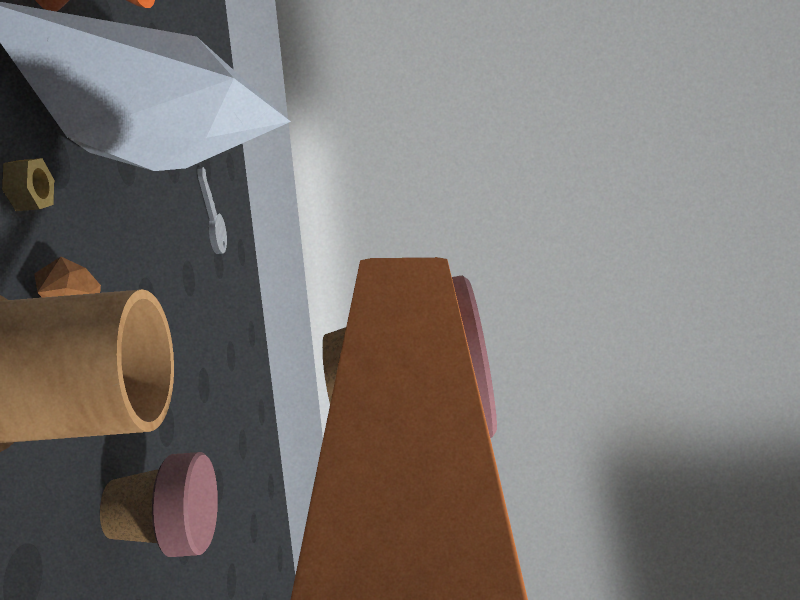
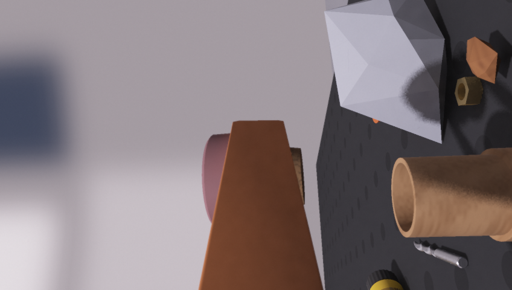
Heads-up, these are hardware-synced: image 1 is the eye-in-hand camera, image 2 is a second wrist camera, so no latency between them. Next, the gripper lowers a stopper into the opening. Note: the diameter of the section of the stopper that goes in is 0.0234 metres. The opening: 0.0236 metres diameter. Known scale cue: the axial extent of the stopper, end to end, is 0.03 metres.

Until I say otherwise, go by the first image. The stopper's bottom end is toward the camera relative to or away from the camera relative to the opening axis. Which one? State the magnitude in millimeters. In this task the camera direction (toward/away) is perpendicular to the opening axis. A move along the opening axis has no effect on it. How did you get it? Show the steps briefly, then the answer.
The first image: leading end at (332, 380), opening at (148, 359)
The second image: leading end at (302, 176), opening at (402, 197)
Let g be the gap along the axis, d the offset away from the first image's camera, and s the offset downward in the first image
s ≈ 6.8 mm
In the first image it looks 34.6 mm out along the axis: 0.93 g + 0.37 d - 0.01 s = 34.6
In the second image it looks -7.9 mm across the axis (down is positive): -1.0 d + 0.03 s = -7.9
Solving: g = 34.1 mm, d = 8.1 mm
So: 8.1 mm away
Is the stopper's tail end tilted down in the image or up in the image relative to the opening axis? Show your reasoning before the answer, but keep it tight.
Leading end at (332, 380)
30 mm back along its center line: (479, 355)
If it were straight, that would be at (481, 368)
The difference has a component of 13.9 px up in the image
At about 5.0 px/mm, that's 13.9 / 5.0 = 2.8 mm
Its tail end leans asin(2.8 / 30) = 5° that way, so its leading end points down in the image
So: up
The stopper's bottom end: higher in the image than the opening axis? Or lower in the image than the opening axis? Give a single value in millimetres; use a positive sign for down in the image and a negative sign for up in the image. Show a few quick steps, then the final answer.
Leading end at (332, 380), opening at (148, 359)
Gap along the axis ≈ 34.1 mm
Pushed straight in, it lands at (165, 393)
Its miss has a component of 34.6 px down in the image
Scale that way ≈ 5.09 px/mm
Offset = 34.6 / 5.09 = 6.8 mm
So: 6.8
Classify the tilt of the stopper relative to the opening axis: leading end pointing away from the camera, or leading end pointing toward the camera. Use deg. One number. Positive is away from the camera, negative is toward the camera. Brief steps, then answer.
If it were straight, the stopper would be seen about 83° from end-on
It's seen about 81° from end-on
Its tail end leans 83 - 81 = 2° toward the camera, so its leading end points away from the camera
So: 2
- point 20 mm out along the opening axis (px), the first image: (251, 351)
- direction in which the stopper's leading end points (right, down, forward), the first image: [-0.98, 0.17, 0.03]
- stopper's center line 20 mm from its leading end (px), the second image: (244, 179)
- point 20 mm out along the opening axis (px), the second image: (343, 198)
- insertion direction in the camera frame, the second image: [1.00, -0.04, -0.07]
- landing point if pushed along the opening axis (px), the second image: (406, 172)
